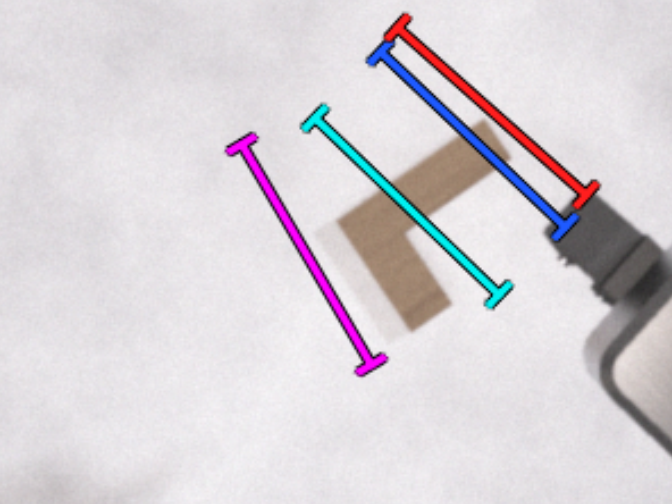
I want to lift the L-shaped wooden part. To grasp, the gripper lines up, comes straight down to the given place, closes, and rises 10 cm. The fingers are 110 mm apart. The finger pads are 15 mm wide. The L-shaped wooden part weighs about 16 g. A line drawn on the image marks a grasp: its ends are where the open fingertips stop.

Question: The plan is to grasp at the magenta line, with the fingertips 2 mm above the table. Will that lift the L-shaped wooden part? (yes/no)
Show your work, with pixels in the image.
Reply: Open fingertips: (241, 144) and (371, 364)
Way in: clear.
Between the pads: nothing. They close 11 mm to the side of it.
Answer: no
